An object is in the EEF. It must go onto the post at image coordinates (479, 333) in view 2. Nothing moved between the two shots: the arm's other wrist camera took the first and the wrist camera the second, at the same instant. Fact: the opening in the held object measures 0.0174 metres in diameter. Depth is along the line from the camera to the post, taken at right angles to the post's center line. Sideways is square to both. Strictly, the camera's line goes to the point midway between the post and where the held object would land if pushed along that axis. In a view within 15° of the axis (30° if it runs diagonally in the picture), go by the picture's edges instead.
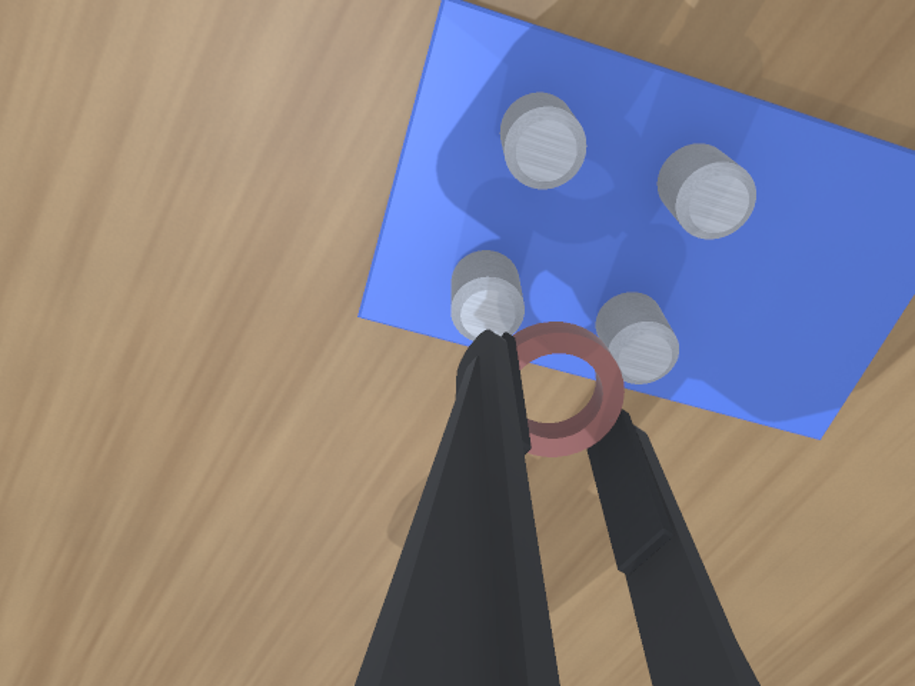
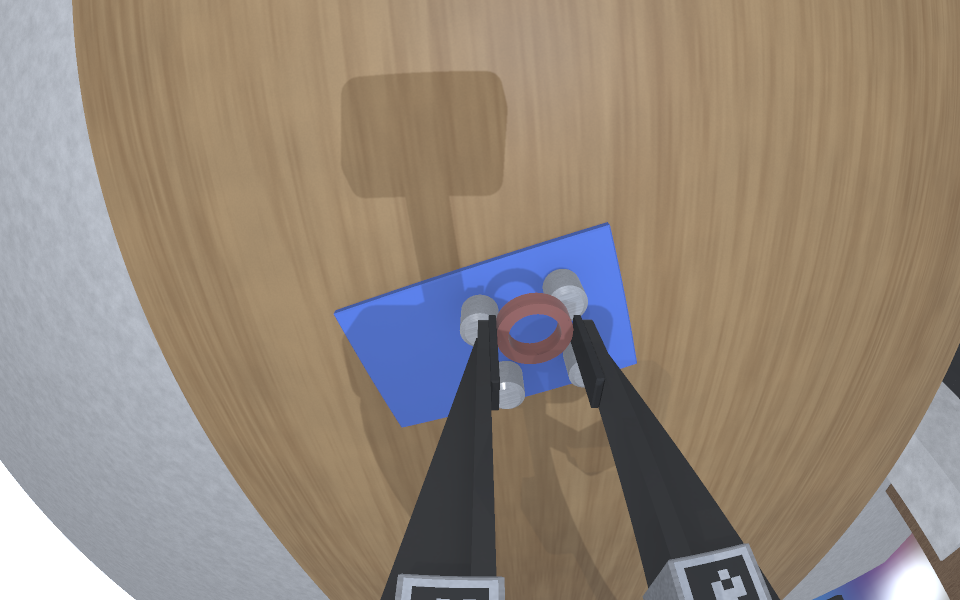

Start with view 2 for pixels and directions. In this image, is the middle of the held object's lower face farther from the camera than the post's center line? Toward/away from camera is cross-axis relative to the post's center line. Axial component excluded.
No

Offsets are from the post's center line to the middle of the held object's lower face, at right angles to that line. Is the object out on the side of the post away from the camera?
No

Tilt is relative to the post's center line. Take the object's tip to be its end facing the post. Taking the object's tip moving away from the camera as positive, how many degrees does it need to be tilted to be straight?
7°

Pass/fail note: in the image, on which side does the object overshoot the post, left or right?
Right

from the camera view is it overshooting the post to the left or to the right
to the right
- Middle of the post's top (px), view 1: [645, 358]
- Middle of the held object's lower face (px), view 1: [551, 382]
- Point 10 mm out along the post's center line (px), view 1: [656, 383]
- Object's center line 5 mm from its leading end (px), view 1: [555, 393]
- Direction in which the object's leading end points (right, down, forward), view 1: [-0.03, -0.36, 0.93]
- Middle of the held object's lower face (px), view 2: [532, 323]
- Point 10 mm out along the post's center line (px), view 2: [479, 348]
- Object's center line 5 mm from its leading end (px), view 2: [534, 333]
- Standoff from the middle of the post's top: 11.8 mm
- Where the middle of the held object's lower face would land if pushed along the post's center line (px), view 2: [528, 306]
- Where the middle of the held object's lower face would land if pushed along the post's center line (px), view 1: [544, 353]
